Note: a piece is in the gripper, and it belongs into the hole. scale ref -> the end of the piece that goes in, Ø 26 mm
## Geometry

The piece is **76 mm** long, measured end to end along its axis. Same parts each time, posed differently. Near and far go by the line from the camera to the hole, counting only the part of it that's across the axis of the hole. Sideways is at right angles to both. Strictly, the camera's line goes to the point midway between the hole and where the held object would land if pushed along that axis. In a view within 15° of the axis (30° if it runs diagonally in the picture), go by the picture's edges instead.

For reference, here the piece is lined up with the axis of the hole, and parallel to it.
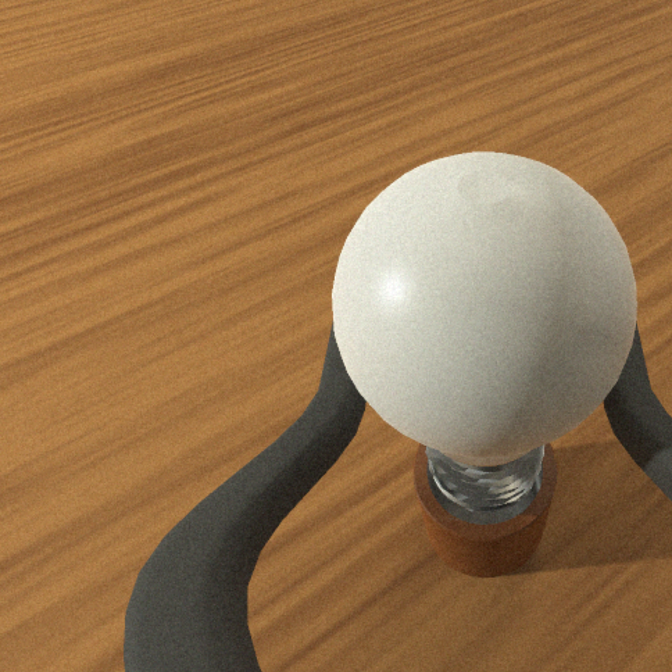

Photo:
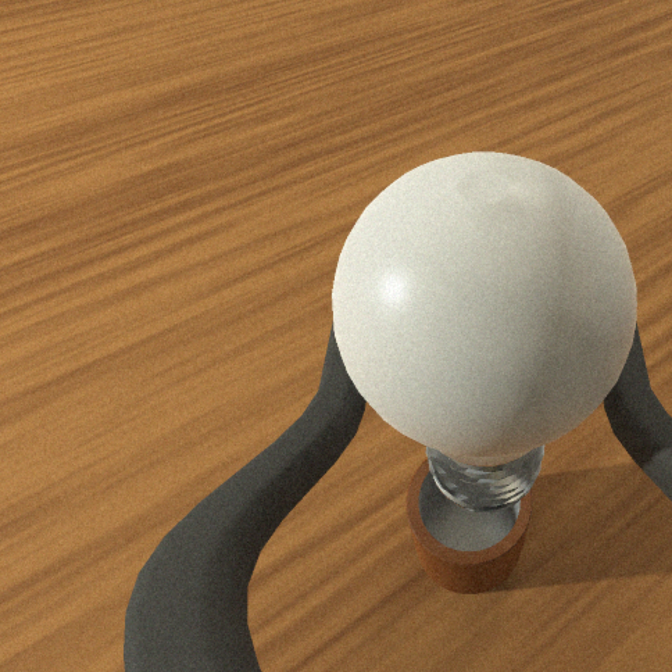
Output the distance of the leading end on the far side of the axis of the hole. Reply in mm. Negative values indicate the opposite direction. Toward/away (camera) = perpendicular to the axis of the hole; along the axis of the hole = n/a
-0.2

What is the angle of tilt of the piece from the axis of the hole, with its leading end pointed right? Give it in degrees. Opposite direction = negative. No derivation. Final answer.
1

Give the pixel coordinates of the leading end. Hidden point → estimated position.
[484, 459]

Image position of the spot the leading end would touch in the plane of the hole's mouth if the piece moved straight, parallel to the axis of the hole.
[482, 500]

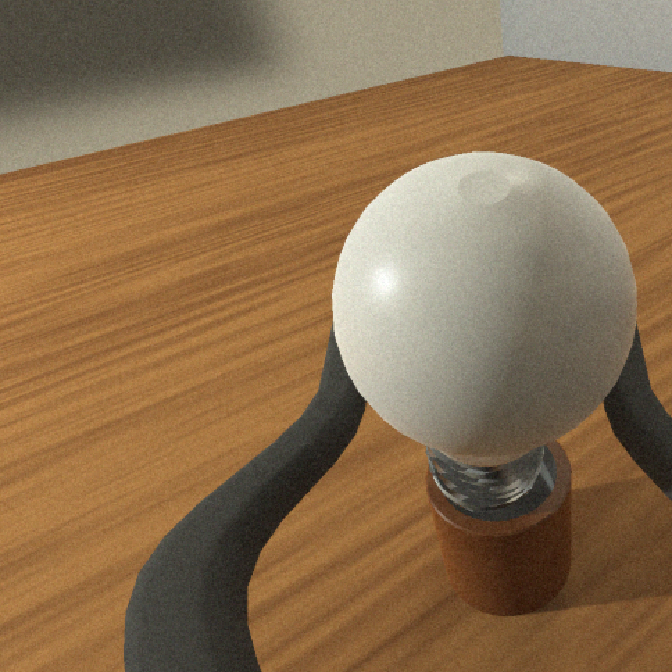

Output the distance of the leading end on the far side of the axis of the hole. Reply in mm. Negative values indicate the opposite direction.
0.6

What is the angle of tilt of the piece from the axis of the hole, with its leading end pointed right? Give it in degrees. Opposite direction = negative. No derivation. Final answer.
-4

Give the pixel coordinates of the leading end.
[484, 459]

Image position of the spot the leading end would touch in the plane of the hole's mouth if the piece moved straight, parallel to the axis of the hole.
[486, 470]

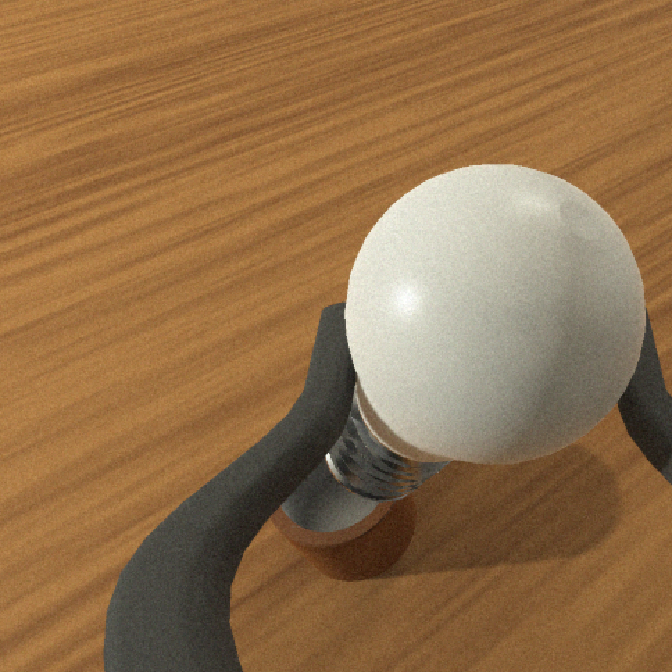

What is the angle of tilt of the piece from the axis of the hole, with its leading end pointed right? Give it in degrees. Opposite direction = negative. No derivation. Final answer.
-23

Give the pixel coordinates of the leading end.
[378, 446]

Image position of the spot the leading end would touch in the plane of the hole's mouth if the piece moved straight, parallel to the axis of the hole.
[387, 473]

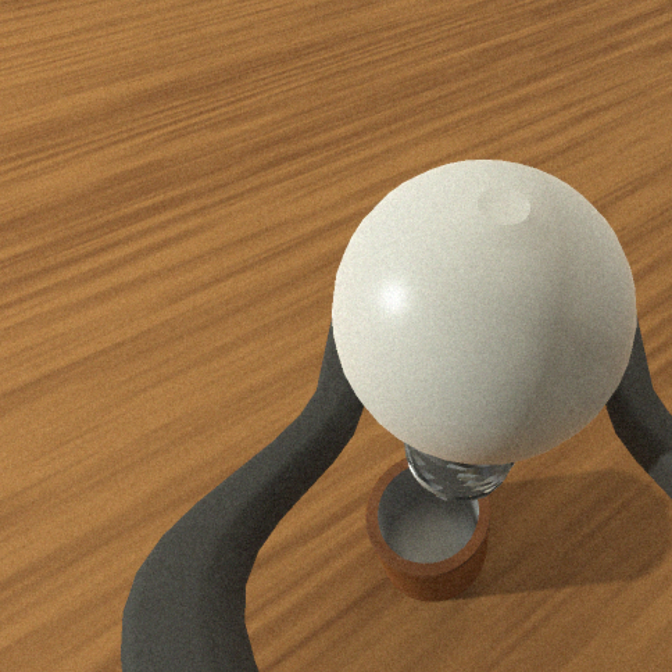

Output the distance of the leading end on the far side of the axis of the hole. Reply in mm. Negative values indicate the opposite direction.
3.9

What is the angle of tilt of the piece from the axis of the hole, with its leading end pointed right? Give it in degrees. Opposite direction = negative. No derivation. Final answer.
-4

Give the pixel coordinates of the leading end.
[459, 449]

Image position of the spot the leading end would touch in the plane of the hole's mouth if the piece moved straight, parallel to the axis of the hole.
[460, 492]

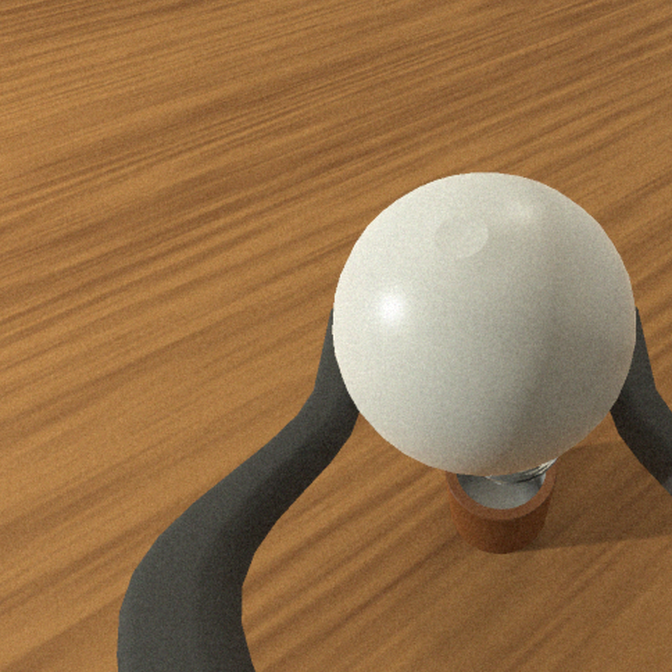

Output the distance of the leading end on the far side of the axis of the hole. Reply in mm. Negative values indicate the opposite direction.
-7.7

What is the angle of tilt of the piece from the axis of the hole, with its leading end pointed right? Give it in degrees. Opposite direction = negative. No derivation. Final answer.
6

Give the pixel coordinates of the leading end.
[511, 432]

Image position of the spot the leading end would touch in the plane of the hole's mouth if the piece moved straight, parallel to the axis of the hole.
[506, 489]

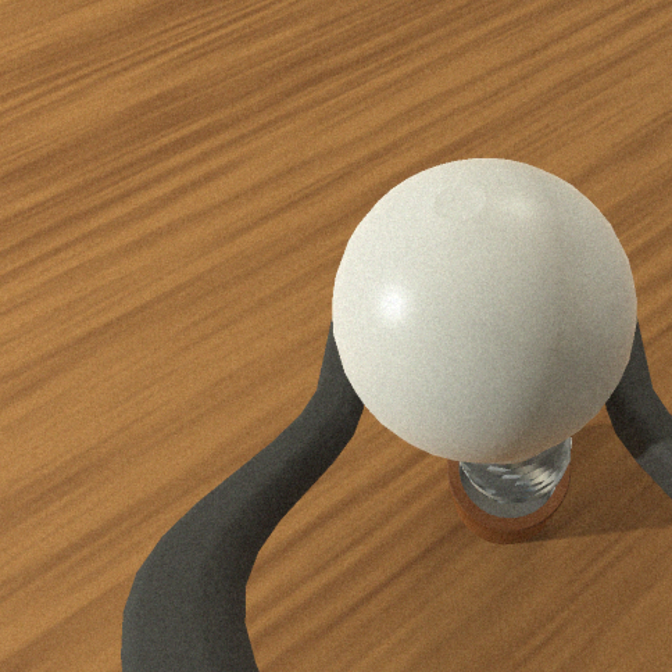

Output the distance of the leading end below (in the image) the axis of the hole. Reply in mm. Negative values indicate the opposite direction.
2.1

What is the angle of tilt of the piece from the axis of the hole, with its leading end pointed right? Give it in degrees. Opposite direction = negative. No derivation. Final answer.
8

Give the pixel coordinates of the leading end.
[515, 451]

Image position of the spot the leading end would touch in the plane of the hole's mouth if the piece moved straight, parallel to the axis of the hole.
[511, 473]

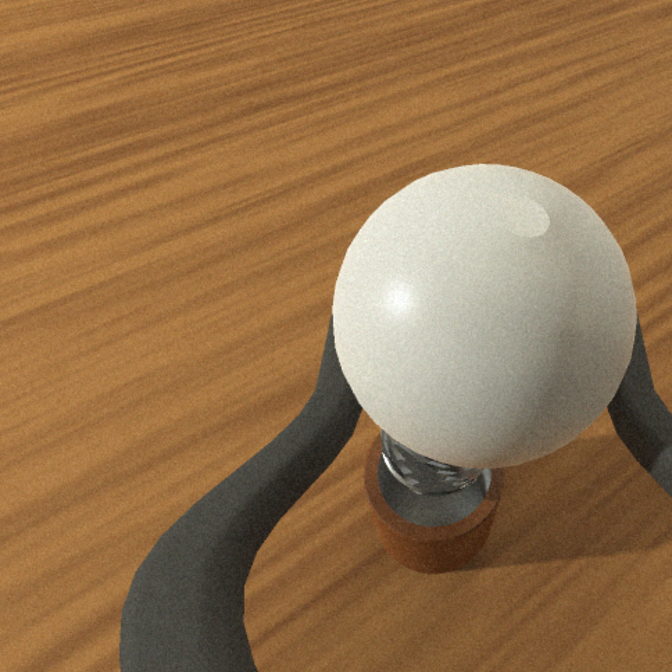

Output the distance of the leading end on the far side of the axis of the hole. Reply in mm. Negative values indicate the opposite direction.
3.4

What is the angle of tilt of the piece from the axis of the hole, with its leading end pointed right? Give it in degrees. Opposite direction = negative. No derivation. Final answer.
-8

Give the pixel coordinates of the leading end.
[435, 443]

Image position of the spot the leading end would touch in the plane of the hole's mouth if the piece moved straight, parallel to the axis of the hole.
[435, 455]
